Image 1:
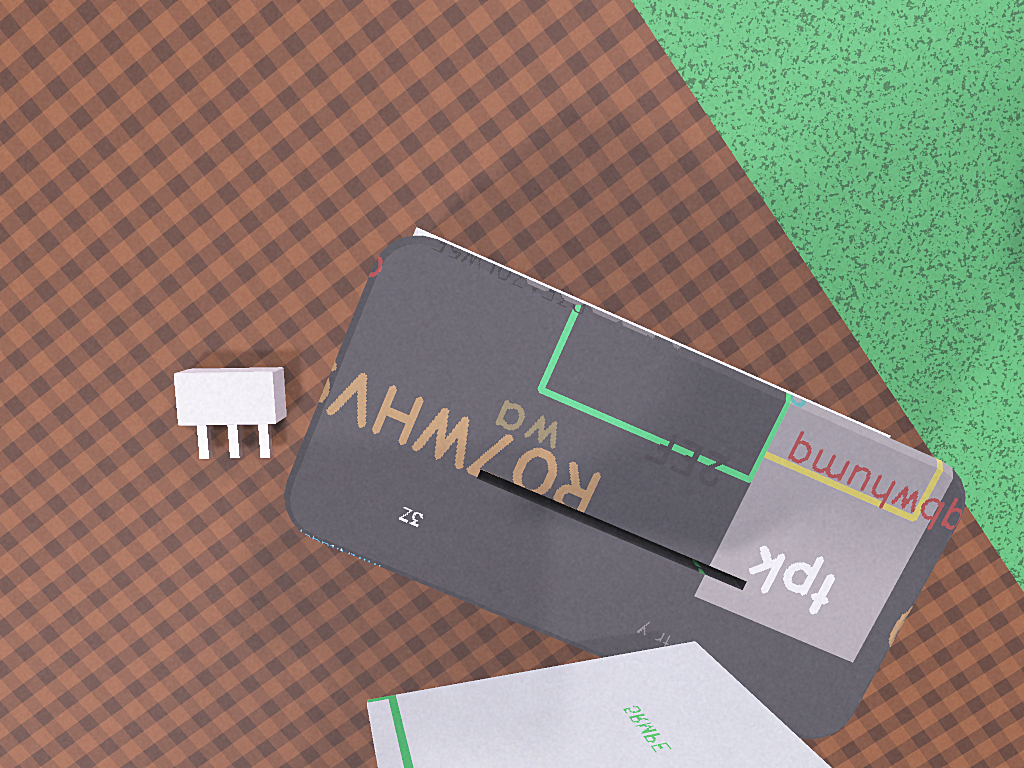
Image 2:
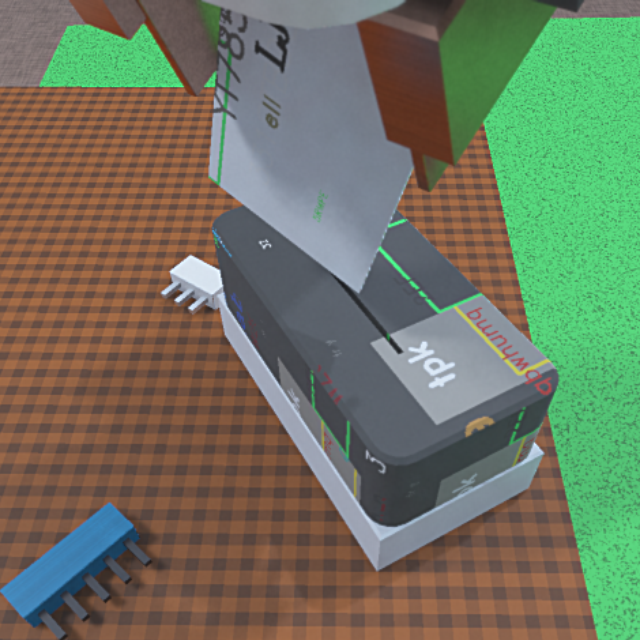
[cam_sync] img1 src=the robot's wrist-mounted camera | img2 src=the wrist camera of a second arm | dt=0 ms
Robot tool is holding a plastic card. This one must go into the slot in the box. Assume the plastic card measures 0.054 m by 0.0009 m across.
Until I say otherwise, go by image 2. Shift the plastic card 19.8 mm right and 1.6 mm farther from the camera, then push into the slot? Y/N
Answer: No. Tilt the plastic card's tail end 13° left and 11° farther from the camera, pivoting on its tip. Twist it 24° clockwise, as seen from its tail end. Then make that move, and guide it straight in.
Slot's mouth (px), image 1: (613, 530)
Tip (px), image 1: (541, 670)
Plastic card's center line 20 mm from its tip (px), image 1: (591, 750)
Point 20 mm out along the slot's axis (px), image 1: (629, 573)
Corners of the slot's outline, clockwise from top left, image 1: (482, 470), (745, 580), (740, 589), (478, 479)
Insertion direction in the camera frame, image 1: [0.00, -0.15, 0.99]
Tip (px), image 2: (283, 234)
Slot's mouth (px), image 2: (352, 295)
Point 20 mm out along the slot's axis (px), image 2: (354, 243)
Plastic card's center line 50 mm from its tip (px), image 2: (319, 76)
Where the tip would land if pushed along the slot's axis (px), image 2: (289, 301)
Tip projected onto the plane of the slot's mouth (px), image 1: (536, 599)
